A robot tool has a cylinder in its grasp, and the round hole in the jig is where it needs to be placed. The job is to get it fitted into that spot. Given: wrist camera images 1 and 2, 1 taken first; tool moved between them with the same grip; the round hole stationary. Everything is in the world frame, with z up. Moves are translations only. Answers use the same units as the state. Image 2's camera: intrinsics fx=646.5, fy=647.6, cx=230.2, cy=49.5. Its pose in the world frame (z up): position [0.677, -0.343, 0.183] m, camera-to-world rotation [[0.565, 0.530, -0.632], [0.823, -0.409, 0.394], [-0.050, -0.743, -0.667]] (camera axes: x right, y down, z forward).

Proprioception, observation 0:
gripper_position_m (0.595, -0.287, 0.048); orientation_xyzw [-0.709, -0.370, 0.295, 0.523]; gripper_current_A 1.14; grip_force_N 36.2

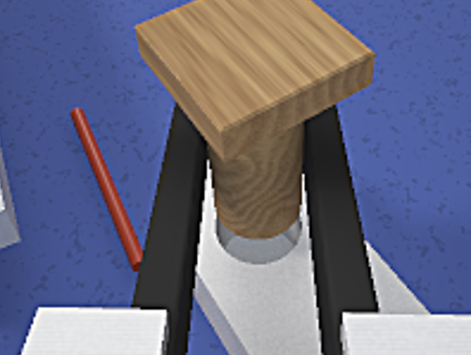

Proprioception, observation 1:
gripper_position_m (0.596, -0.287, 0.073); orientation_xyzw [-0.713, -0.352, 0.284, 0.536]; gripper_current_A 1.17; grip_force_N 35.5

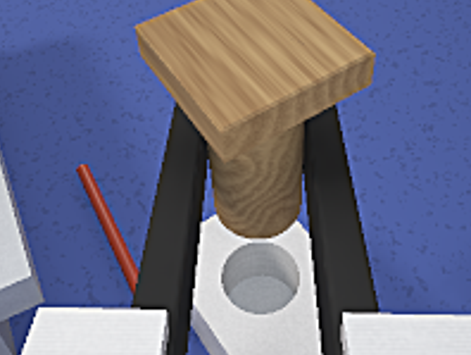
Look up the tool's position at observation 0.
(0.595, -0.287, 0.048)
